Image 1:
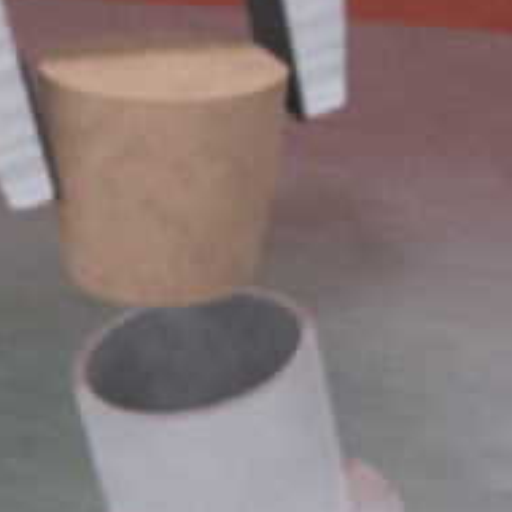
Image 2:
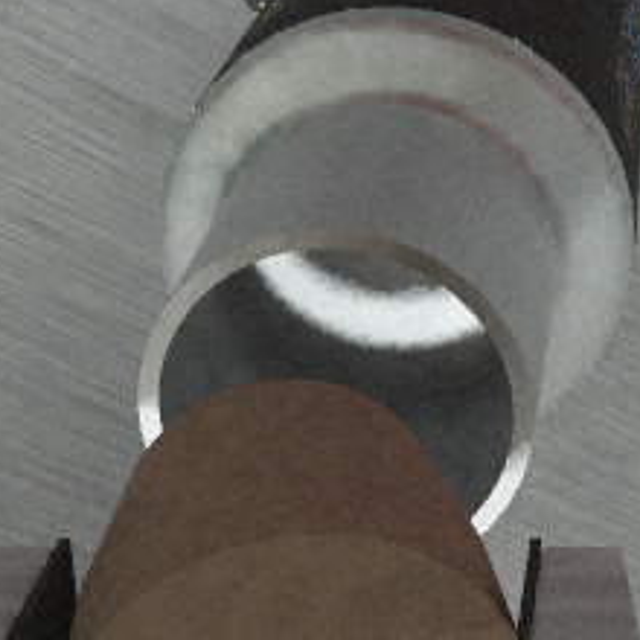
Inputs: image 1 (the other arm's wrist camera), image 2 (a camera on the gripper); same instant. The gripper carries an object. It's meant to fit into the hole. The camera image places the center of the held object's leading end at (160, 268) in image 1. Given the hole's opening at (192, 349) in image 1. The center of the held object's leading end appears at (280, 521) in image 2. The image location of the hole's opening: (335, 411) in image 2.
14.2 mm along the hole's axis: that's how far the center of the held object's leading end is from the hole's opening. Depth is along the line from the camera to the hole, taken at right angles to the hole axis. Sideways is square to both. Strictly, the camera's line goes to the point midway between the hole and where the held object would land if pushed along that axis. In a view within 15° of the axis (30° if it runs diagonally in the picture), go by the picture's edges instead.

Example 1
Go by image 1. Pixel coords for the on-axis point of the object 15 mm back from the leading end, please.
(162, 160)
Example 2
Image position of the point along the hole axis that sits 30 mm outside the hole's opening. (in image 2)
(259, 630)
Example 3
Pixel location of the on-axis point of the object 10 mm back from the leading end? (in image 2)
(286, 594)
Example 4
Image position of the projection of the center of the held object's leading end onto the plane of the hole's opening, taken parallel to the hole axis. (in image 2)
(315, 427)
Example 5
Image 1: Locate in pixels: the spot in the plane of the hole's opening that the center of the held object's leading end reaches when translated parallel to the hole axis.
(182, 359)
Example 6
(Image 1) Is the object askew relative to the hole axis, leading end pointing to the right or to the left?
Left
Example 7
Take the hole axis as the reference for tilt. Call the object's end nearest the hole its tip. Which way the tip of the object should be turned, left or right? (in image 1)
It should be turned to the right.
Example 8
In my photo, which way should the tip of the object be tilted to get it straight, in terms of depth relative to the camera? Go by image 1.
Away from the camera
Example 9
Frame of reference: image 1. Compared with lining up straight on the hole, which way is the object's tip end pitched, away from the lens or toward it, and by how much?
Toward the lens, 4°
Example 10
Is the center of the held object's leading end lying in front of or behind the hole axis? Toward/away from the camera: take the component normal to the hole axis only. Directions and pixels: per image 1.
In front
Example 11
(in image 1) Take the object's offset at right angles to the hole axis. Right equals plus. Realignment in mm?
1.6 mm
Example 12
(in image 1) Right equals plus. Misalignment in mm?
-1.6 mm
